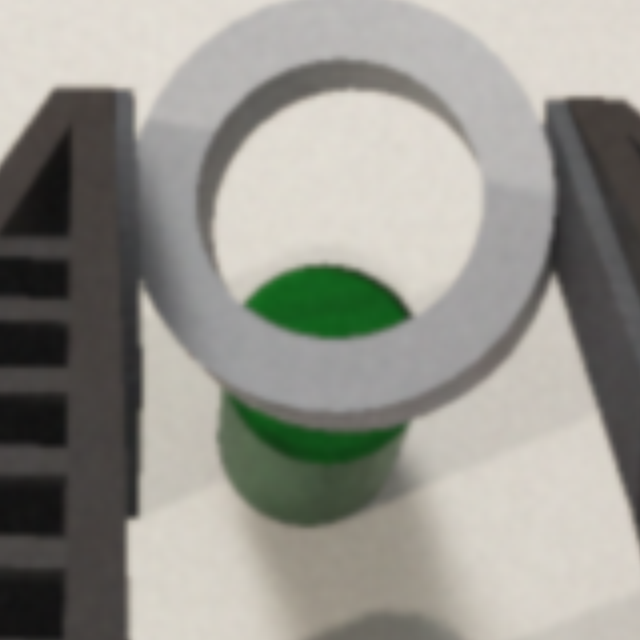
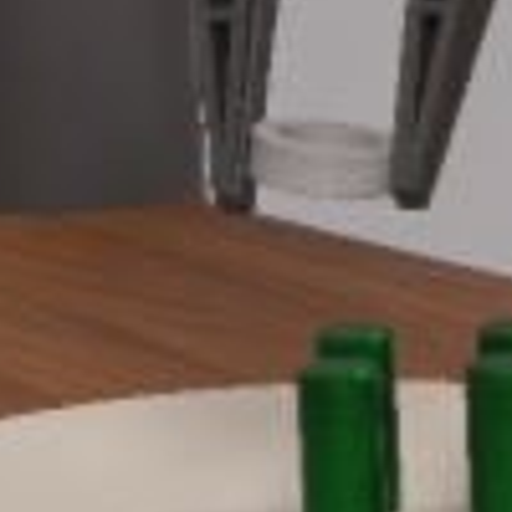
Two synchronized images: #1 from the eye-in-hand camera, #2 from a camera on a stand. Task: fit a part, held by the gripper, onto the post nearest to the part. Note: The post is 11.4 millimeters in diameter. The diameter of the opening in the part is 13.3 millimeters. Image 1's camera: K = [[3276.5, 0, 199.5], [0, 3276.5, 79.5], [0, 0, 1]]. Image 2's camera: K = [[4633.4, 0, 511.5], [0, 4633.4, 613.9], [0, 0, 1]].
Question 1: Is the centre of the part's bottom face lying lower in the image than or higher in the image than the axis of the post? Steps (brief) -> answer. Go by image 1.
Leading end at [351, 225], post at [326, 360]
Gap along the axis ≈ 25.4 mm
Pushed straight on, it lands at [326, 328]
Its miss has a component of 32.0 px up in the image
Scale that way ≈ 17.85 px/mm
Offset = 32.0 / 17.85 = 1.8 mm
Answer: Higher
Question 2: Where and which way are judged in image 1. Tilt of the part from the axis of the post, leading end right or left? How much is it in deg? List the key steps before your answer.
Leading end at [351, 225]
10 mm back along its center line: [328, 177]
If it were straight, that would be at [363, 175]
The difference has a component of 35.3 px left
At about 22.27 px/mm, that's 35.3 / 22.27 = 1.6 mm
Its rear end leans asin(1.6 / 10) = 9° that way, so its leading end points right
Answer: 9° right
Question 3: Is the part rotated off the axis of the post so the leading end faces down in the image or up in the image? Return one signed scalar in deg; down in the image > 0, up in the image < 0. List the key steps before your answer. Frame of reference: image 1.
Leading end at [351, 225]
10 mm back along its center line: [328, 177]
If it were straight, that would be at [363, 175]
The difference has a component of 1.9 px down in the image
At about 21.64 px/mm, that's 1.9 / 21.64 = 0.1 mm
Its rear end leans asin(0.1 / 10) = 1° that way, so its leading end points up in the image
Answer: -1
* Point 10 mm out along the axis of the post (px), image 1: [335, 325]
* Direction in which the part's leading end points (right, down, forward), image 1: [0.15, 0.26, 0.95]
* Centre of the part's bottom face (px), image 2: [323, 181]
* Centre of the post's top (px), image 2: [337, 366]
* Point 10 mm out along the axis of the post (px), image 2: [333, 292]
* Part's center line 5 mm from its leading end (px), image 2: [327, 144]
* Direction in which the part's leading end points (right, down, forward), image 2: [-0.12, 0.95, 0.30]
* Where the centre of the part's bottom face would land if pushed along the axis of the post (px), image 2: [333, 369]
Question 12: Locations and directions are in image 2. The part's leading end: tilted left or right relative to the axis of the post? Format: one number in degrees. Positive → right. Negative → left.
-9
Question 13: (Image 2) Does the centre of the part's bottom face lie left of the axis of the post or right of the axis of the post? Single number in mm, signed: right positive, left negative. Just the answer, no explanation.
-0.6
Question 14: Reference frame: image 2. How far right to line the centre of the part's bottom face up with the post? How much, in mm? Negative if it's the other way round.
0.6
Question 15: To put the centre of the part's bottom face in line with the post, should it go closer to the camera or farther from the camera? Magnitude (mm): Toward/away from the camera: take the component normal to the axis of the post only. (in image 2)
1.7 mm farther
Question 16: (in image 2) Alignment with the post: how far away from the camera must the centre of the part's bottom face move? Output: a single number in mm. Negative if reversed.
1.7
